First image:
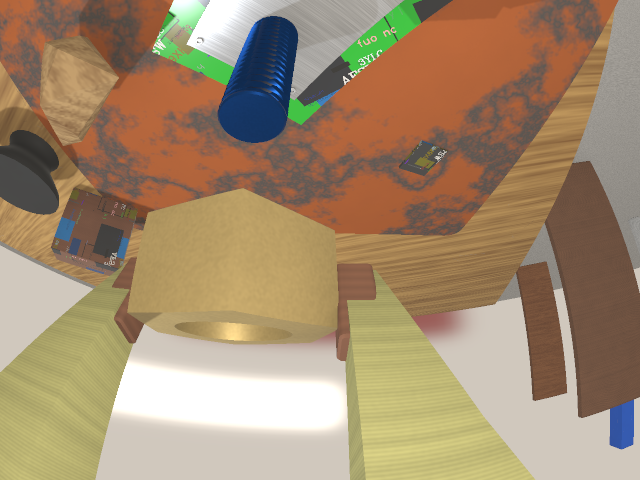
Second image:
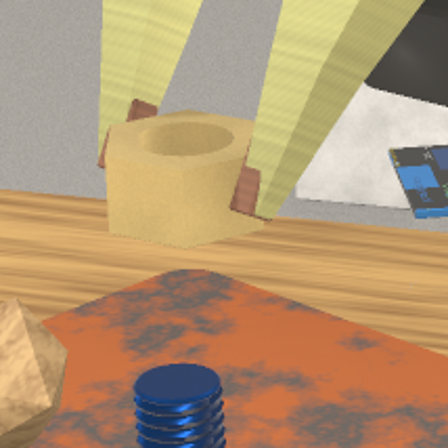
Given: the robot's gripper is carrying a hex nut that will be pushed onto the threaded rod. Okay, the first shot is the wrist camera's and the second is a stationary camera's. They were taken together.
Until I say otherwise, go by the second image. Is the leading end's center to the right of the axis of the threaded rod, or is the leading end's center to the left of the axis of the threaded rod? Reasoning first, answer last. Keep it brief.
Leading end at [187, 215], threaded rod at [177, 380]
Gap along the axis ≈ 46.2 mm
Pushed straight on, it lands at [198, 380]
Its miss has a component of 21.4 px right
Scale that way ≈ 3.82 px/mm
Offset = 21.4 / 3.82 = 5.6 mm
=> Right
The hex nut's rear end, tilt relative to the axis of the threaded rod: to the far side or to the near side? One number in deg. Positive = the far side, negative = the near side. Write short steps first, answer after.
Leading end at [187, 215]
20 mm back along its center line: [184, 140]
If it were straight, that would be at [182, 139]
The difference has a component of 0.7 px to the near side
At about 1.28 px/mm, that's 0.7 / 1.28 = 0.5 mm
Its rear end leans asin(0.5 / 20) = 1° that way, so its leading end points to the far side
=> -1
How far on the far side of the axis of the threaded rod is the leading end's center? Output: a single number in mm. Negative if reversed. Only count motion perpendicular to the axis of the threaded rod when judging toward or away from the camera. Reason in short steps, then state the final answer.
The second image: leading end at [187, 215], threaded rod at [177, 380]
The first image: leading end at [239, 243], threaded rod at [251, 120]
Let g be the gap along the axis, d the offset away from the second image's camera, and s the offset to the right in the second image
s ≈ 5.6 mm
In the second image it looks 41.4 mm out along the axis: 0.9 g + 0.43 d = 41.4
In the first image it looks 2.8 mm across the axis (right is positive): -0.93 d + 0.37 s = 2.8
Solving: g = 46.4 mm, d = -0.8 mm
=> -0.8
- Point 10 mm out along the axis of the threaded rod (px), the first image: [246, 141]
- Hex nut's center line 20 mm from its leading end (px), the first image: [233, 331]
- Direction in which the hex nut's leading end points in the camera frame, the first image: [-0.03, -0.90, 0.44]
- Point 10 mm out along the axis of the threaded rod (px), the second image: [174, 345]
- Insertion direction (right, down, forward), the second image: [0.05, 0.92, 0.38]
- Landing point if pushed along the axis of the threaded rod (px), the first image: [262, 111]
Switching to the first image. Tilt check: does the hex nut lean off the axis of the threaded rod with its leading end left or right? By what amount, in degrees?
Left, 2°
